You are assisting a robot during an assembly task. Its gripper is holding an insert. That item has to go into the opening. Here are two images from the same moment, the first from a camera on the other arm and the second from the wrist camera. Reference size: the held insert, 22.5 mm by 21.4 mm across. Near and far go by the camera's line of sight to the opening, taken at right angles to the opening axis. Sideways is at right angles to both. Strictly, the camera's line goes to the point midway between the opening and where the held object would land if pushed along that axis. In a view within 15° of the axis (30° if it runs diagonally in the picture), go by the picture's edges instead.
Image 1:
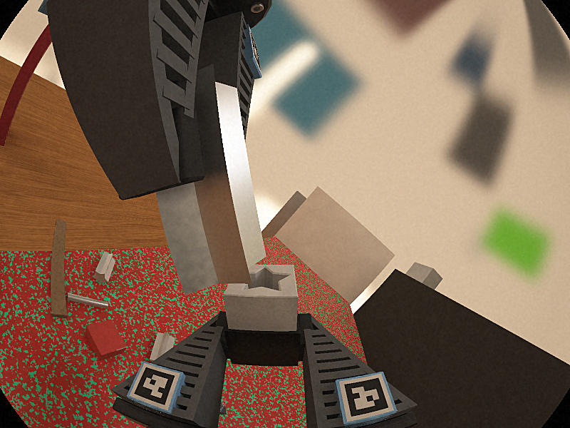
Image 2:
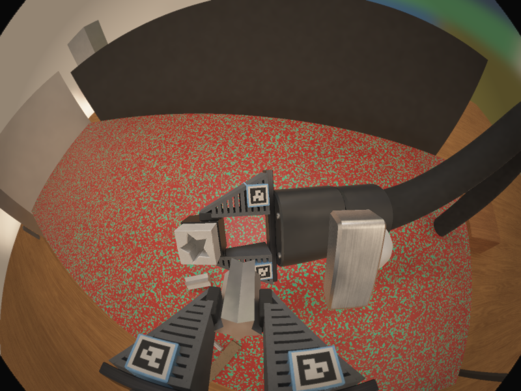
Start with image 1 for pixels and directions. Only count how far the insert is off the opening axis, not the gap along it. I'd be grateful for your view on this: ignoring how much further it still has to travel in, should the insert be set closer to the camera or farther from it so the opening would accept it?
farther

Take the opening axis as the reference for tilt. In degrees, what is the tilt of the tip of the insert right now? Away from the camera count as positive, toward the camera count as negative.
-2°

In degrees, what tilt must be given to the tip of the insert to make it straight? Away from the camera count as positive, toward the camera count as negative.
+2°

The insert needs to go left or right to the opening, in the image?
Right

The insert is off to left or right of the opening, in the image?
Left

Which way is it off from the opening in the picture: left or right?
Left

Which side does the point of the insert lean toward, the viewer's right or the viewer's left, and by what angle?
The viewer's right, 10°

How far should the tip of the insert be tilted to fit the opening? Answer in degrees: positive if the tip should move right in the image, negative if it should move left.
-10°

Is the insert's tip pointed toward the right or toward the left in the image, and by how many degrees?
Toward the right, 10°

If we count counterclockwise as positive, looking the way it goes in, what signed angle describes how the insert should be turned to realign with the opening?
-10°

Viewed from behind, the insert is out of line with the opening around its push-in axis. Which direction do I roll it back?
Clockwise
